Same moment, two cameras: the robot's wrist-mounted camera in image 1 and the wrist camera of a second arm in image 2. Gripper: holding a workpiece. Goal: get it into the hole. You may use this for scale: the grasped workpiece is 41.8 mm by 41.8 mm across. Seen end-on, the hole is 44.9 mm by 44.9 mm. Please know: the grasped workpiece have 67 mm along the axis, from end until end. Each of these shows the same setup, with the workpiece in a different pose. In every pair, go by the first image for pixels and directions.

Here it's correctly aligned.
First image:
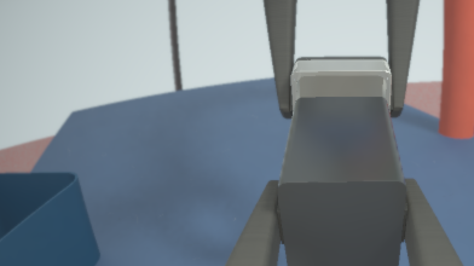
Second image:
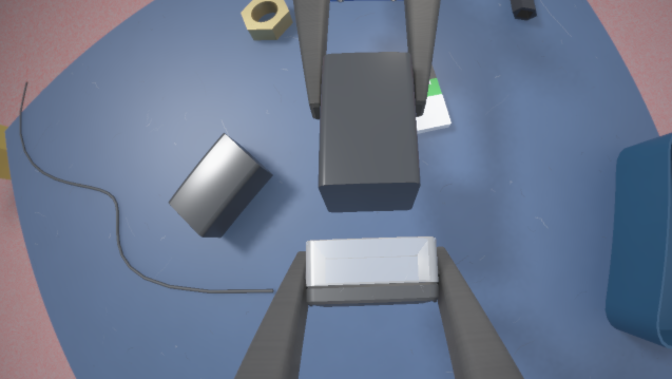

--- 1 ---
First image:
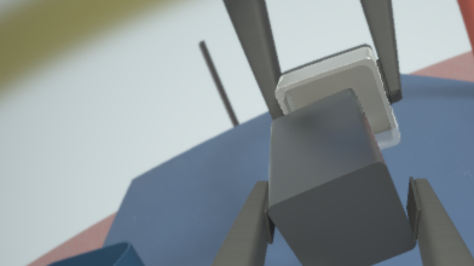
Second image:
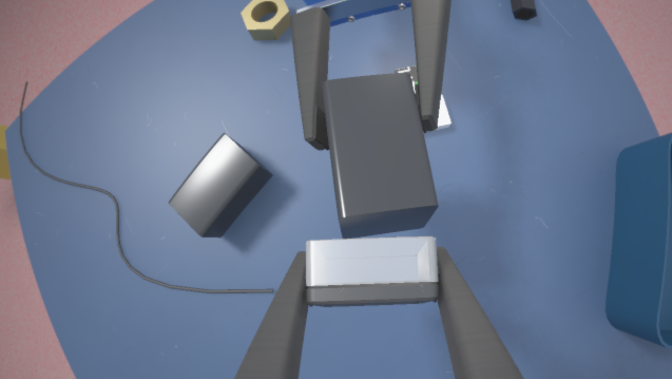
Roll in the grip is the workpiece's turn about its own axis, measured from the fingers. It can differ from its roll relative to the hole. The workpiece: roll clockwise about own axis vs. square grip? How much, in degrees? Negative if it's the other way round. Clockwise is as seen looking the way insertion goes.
-22
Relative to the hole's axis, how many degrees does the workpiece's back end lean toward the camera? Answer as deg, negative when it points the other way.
+2
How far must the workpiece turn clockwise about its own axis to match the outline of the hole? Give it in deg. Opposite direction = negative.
+2
